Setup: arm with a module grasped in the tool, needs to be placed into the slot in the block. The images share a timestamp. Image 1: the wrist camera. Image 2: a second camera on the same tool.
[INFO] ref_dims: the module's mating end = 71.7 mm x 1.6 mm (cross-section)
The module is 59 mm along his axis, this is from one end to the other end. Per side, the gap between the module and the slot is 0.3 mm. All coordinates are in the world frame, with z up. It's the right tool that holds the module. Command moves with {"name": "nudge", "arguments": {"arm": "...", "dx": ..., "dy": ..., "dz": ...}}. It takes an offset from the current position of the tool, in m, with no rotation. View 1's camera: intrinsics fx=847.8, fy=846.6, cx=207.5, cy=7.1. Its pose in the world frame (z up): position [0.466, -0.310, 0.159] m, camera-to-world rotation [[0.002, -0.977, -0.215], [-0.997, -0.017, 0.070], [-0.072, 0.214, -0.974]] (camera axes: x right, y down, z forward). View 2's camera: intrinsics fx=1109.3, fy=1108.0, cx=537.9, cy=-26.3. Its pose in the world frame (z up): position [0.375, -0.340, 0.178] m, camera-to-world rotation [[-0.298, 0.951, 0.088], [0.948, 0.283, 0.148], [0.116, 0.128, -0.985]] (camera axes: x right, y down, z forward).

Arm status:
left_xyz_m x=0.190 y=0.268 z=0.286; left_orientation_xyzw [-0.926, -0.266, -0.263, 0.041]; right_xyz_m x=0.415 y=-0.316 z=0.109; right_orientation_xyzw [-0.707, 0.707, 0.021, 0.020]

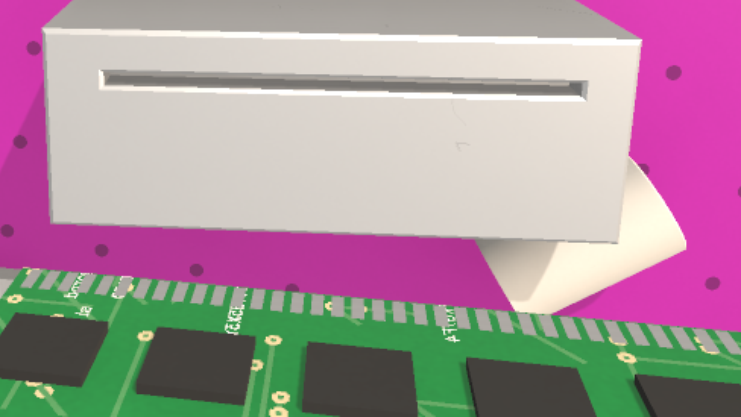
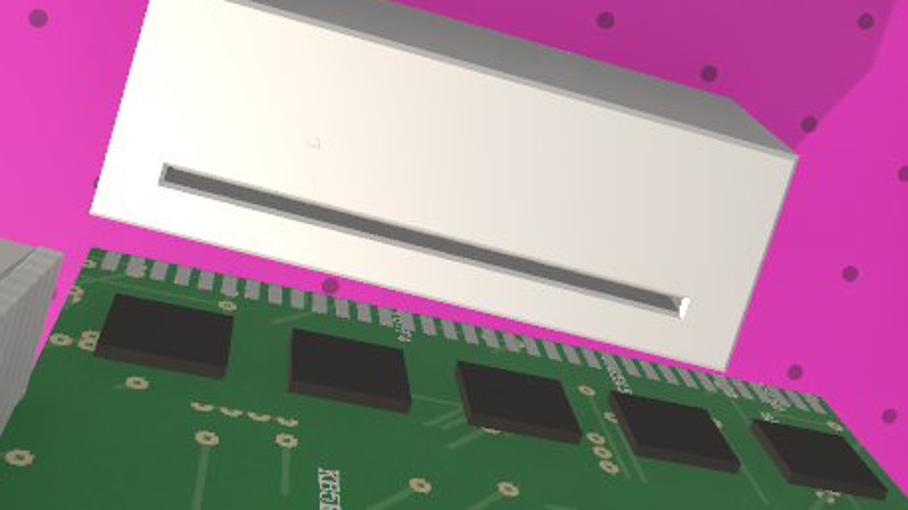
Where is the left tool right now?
x=0.190 y=0.268 z=0.286
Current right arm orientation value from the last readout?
[-0.707, 0.707, 0.021, 0.020]
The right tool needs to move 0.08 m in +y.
{"name": "nudge", "arguments": {"arm": "right", "dx": 0.000, "dy": 0.080, "dz": 0.000}}
